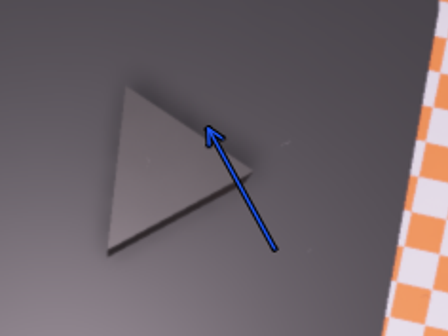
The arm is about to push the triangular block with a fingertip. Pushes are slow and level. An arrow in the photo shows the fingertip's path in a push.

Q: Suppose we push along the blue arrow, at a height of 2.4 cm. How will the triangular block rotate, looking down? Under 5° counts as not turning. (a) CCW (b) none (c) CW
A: a
